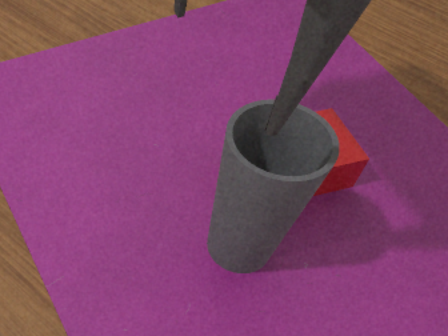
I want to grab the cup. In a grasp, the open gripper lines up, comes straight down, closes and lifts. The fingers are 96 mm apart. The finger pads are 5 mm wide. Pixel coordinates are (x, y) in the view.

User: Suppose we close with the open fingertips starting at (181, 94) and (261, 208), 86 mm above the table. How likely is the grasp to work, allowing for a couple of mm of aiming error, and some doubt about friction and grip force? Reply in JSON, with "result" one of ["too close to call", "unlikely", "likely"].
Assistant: {"result": "unlikely"}
